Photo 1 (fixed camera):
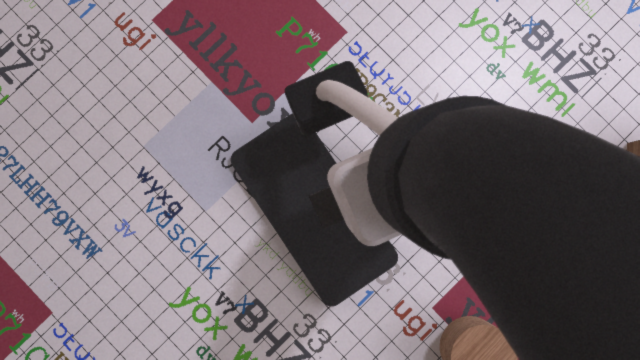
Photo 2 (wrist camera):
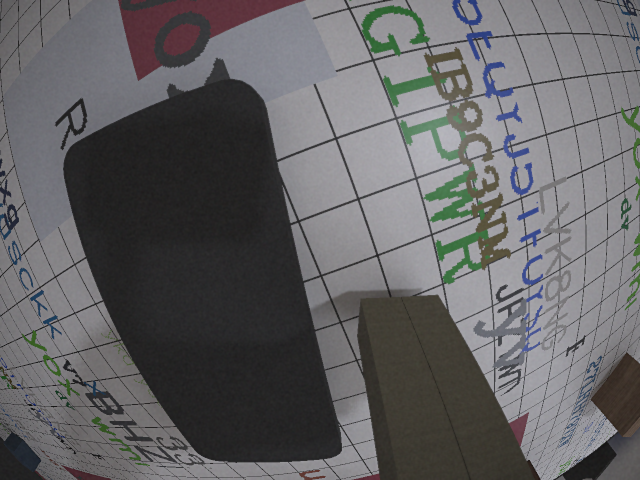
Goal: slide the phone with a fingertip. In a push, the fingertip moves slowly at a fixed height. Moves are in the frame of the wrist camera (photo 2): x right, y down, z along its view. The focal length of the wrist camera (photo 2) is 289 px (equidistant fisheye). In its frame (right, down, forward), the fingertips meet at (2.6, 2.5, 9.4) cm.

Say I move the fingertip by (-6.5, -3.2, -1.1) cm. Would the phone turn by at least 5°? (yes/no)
yes
